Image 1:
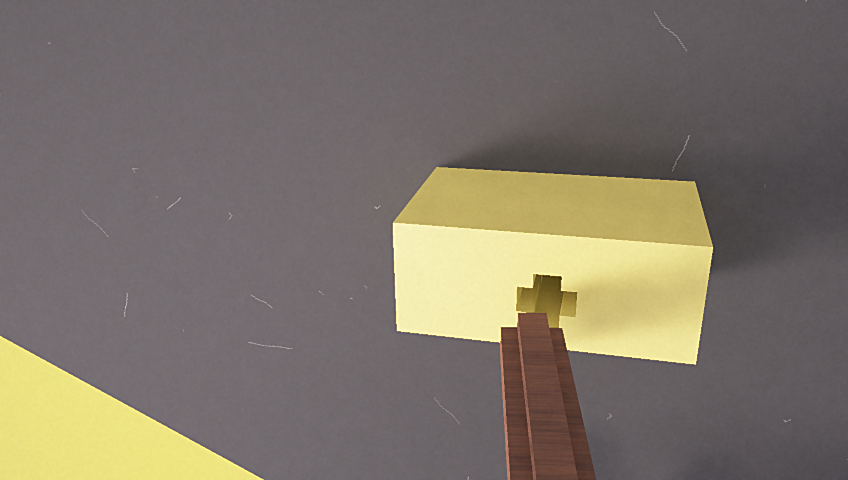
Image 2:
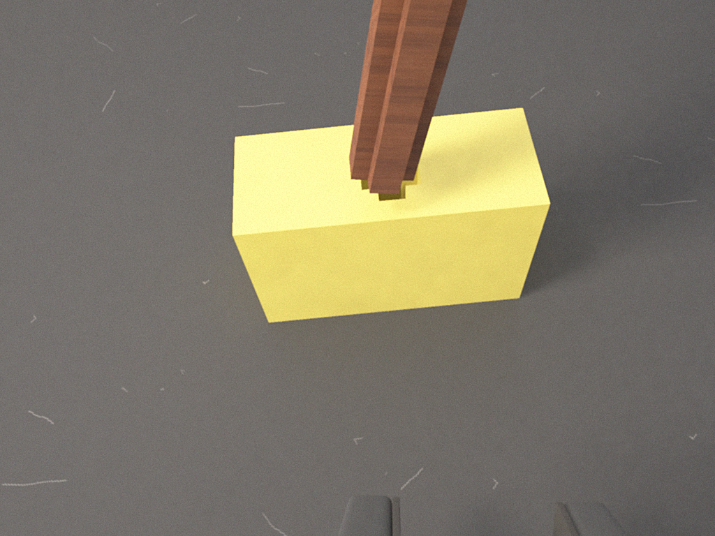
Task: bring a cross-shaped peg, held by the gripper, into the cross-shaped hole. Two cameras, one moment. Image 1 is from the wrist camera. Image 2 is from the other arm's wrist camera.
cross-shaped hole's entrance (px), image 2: (390, 176)
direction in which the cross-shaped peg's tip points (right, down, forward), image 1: [0.07, -0.38, 0.92]
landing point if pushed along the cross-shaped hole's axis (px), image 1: (534, 320)
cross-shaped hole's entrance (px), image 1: (546, 301)
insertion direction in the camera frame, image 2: [0.06, 0.51, 0.86]
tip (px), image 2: (380, 171)
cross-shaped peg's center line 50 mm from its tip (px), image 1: (545, 443)
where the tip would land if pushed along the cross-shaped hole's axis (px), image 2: (381, 194)
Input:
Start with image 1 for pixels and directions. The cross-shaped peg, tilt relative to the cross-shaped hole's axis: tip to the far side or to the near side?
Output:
far side
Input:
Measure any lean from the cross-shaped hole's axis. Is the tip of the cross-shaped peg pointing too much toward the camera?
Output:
No
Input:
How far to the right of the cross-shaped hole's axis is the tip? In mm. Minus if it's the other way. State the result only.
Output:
-2.2
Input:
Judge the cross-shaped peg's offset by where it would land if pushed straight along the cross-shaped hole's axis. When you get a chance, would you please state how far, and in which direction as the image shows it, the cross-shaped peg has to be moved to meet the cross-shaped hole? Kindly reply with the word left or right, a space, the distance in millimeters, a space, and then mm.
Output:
right 2.2 mm
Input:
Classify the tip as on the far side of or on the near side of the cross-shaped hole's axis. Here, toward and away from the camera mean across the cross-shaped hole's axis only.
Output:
far side
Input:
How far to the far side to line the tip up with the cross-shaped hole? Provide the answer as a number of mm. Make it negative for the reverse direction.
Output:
-7.2
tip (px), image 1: (530, 337)
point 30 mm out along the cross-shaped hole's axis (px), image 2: (387, 106)
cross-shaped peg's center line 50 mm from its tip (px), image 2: (413, 25)
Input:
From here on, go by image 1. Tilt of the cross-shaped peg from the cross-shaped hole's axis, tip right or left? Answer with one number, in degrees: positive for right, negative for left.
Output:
-10
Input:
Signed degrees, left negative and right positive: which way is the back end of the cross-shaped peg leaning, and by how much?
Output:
+10°
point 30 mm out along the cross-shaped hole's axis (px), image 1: (535, 352)
